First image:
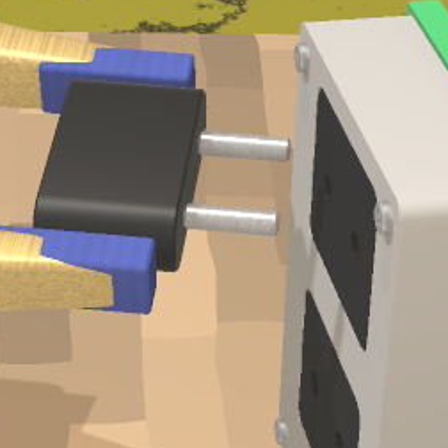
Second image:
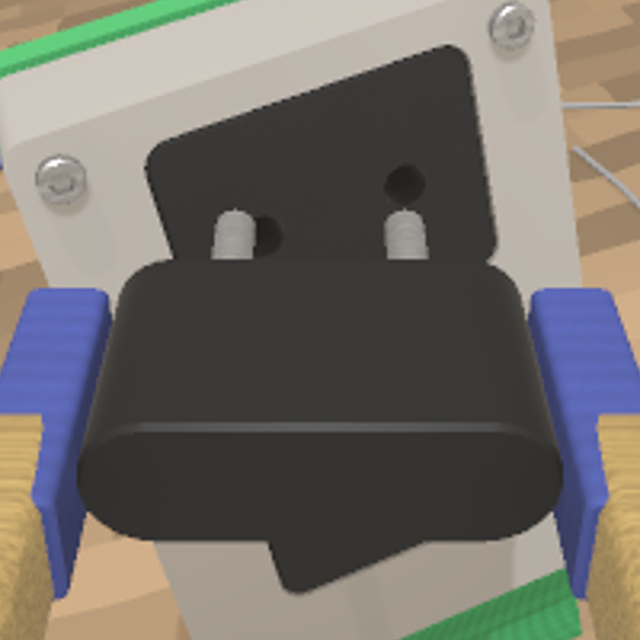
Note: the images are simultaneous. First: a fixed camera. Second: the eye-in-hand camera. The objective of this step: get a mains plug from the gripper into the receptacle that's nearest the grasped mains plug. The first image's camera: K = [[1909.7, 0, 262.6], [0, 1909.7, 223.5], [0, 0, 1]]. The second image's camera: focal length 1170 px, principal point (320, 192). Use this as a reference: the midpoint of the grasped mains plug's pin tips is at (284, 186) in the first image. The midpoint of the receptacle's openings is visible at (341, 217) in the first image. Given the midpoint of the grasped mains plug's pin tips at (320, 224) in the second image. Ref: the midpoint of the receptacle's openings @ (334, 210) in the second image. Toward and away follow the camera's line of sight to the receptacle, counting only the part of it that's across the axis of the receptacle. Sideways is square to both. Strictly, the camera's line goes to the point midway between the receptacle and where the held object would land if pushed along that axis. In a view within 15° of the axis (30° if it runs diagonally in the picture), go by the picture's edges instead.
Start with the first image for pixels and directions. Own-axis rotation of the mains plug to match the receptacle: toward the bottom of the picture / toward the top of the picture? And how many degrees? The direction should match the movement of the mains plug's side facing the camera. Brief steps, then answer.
Across its tip, its midline runs from (284, 194) to (284, 177)
Matched to the receptacle, that would run from (284, 196) to (284, 176)
So it's rolled about 12° toward the bottom of the picture
Final answer: 12° up
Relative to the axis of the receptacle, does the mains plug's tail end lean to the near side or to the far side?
Far side
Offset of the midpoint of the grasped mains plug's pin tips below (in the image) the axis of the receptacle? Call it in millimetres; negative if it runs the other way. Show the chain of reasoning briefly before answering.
Tip at (284, 186), receptacle at (341, 217)
Gap along the axis ≈ 9.5 mm
Pushed straight in, it lands at (337, 181)
Its miss has a component of 35.6 px toward the top of the picture
Scale that way ≈ 5.67 px/mm
Offset = 35.6 / 5.67 = 6.3 mm
Final answer: -6.3
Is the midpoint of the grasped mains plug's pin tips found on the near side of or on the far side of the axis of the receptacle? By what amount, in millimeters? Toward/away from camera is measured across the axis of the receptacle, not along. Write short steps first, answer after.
The first image: tip at (284, 186), receptacle at (341, 217)
The second image: tip at (320, 224), receptacle at (334, 210)
Let g be the gap along the axis, d the offset away from the first image's camera, and s the offset downward in the first image
s ≈ -6.3 mm
In the first image it looks 9.4 mm out along the axis: 0.97 g + 0.24 d = 9.4
In the second image it looks -2.2 mm across the axis (right is positive): -0.97 d + 0.23 s = -2.2
Solving: g = 9.5 mm, d = 0.8 mm
Final answer: 0.8 mm to the far side
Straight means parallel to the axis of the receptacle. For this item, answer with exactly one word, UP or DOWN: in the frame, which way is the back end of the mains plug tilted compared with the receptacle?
UP
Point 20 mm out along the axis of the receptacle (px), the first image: (230, 226)
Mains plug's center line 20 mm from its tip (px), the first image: (171, 176)
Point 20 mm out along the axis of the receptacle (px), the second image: (394, 291)
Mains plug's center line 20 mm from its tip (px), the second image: (320, 333)
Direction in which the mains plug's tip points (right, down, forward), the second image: [0.00, -0.52, 0.86]
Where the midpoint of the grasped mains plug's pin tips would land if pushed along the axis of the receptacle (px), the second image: (295, 188)
